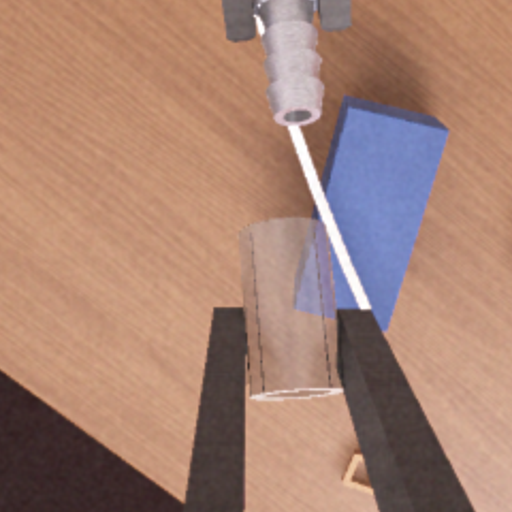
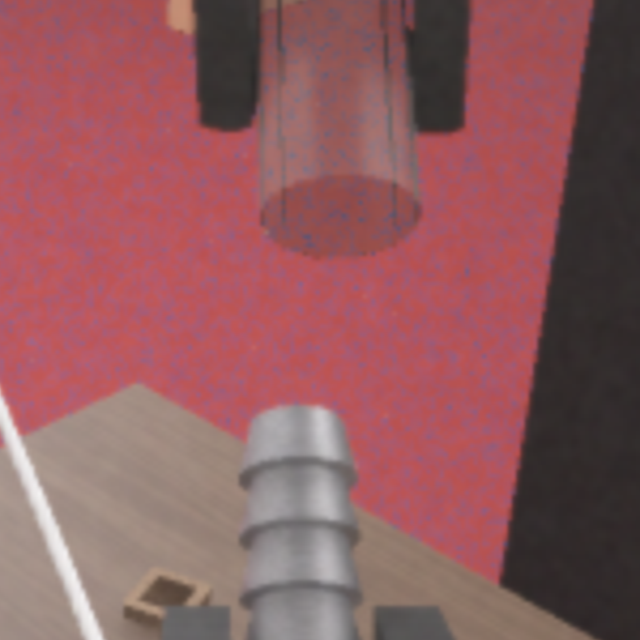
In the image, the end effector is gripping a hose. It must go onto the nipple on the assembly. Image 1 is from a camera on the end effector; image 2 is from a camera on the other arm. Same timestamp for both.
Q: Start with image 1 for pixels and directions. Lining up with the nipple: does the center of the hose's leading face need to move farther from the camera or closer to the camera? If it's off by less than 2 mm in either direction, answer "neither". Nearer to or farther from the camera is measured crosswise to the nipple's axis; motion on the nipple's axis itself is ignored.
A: neither
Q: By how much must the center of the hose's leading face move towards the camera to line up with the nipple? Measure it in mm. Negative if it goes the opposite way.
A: -1
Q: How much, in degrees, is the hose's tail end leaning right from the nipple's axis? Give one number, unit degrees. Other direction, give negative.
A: 0
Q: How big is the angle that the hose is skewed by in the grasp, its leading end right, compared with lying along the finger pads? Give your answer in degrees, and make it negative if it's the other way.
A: -4
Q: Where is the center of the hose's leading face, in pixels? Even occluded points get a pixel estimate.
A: [282, 230]
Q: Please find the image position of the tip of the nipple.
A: [297, 116]
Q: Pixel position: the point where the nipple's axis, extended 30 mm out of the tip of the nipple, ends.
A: [311, 254]
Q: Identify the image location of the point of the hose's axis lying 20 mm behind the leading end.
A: [291, 330]
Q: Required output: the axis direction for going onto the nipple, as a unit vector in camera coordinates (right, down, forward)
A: [-0.07, -0.95, 0.31]
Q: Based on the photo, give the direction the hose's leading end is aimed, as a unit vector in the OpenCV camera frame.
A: [-0.07, -0.95, 0.31]
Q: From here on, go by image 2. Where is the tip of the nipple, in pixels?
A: [297, 425]
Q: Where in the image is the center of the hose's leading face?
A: [339, 219]
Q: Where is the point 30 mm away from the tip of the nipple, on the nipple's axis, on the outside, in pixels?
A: [290, 182]
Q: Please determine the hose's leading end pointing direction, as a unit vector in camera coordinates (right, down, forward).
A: [0.00, 0.90, -0.43]
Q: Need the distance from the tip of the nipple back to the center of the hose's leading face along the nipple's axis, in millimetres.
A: 25
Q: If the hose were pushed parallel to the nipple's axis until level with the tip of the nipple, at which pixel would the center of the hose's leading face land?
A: [348, 423]
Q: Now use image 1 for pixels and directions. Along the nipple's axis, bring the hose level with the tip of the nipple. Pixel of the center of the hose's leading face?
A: [272, 117]
